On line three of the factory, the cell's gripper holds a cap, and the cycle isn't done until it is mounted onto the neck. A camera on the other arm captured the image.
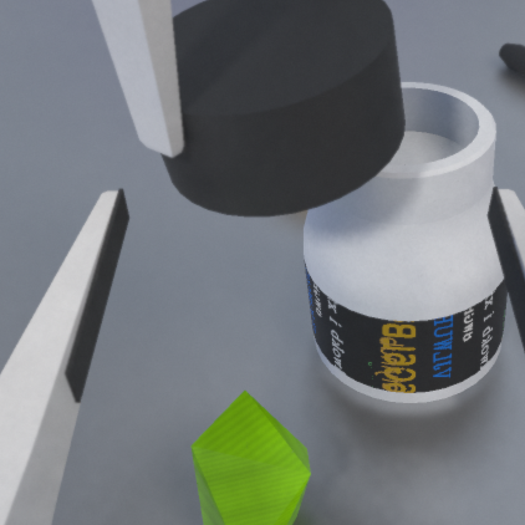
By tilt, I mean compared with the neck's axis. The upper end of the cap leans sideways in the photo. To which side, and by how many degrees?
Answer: Left, 5°
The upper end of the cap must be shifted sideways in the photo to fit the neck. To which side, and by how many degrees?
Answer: Right, 5°
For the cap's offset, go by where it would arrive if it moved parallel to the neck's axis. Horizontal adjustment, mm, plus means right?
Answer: 25 mm
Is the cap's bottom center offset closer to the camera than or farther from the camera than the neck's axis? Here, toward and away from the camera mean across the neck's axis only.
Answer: closer
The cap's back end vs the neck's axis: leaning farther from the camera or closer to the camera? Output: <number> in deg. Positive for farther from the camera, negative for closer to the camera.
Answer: -4
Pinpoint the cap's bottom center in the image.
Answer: [285, 136]
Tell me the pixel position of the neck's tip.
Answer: [404, 123]
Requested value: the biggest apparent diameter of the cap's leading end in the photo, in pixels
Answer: 242 px
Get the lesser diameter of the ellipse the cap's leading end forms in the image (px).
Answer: 138 px
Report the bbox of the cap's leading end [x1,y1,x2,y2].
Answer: [168, 71, 404, 218]
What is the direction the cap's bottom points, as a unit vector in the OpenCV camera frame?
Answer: [0.17, 0.76, 0.63]
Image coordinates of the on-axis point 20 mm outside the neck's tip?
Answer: [403, 41]
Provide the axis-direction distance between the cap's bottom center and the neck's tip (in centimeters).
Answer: 1.2 cm
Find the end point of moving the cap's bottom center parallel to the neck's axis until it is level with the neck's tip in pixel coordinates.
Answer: [291, 187]
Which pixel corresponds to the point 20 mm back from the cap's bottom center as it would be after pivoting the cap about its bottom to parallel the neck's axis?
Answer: [272, 39]
